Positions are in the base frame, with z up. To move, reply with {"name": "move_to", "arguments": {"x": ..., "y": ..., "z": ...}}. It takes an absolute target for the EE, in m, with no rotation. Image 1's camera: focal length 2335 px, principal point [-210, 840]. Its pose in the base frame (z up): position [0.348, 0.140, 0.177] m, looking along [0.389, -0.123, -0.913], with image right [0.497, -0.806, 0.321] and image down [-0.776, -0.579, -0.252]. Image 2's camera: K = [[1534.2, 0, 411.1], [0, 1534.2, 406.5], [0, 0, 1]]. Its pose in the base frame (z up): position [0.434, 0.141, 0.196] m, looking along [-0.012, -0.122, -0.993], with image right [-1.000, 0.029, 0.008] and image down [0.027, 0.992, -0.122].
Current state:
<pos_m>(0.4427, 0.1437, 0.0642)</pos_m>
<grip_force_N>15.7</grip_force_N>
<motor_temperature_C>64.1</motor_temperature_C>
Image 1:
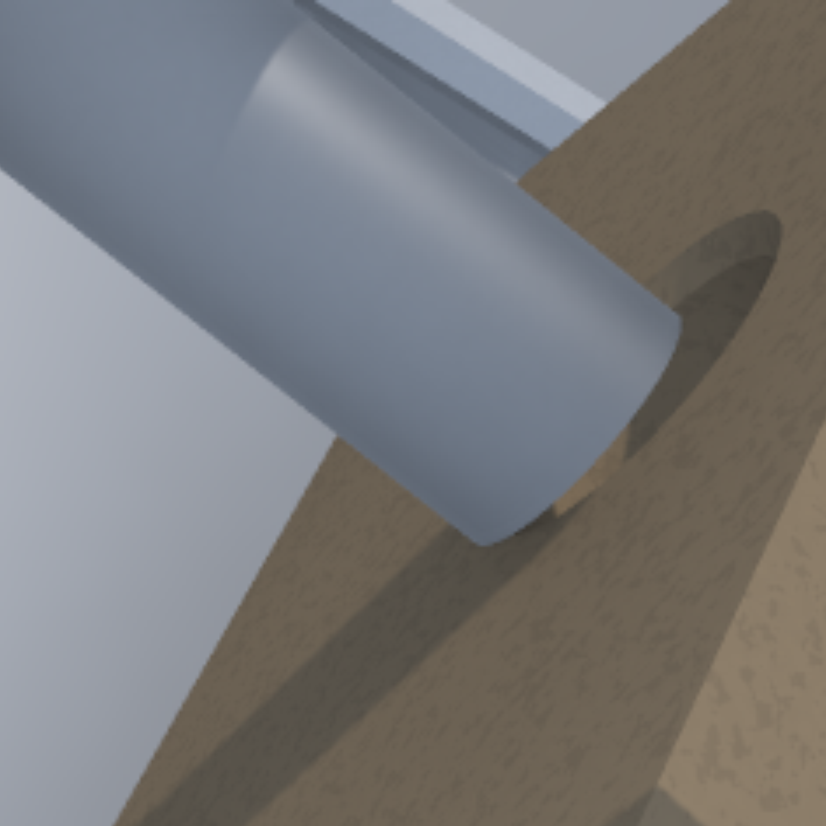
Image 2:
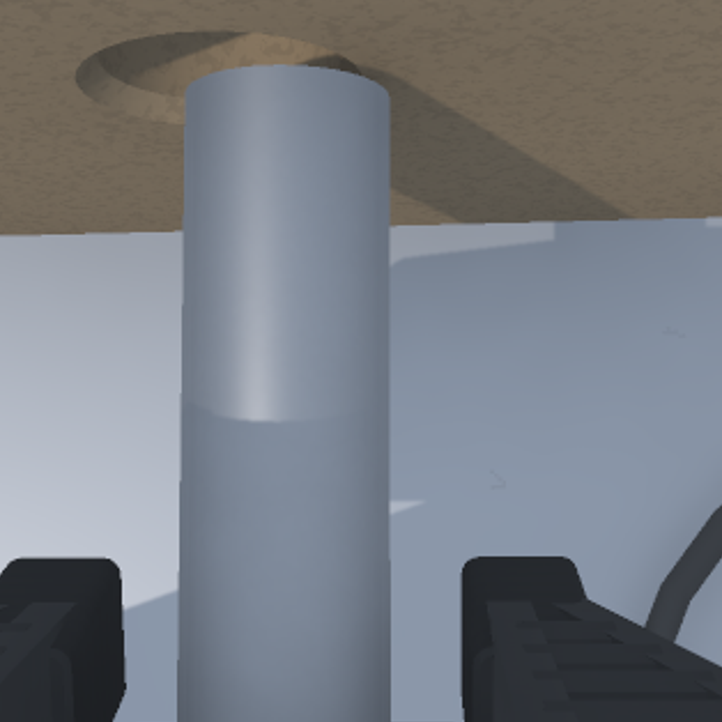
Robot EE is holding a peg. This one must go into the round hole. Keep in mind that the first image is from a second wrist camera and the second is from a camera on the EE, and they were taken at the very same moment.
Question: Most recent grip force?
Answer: 15.7 N

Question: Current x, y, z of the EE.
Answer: (0.4427, 0.1437, 0.0642)

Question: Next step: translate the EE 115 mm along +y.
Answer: {"name": "move_to", "arguments": {"x": 0.4427, "y": 0.2587, "z": 0.0642}}

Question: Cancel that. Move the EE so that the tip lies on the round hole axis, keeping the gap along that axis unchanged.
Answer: {"name": "move_to", "arguments": {"x": 0.4481, "y": 0.1437, "z": 0.0645}}
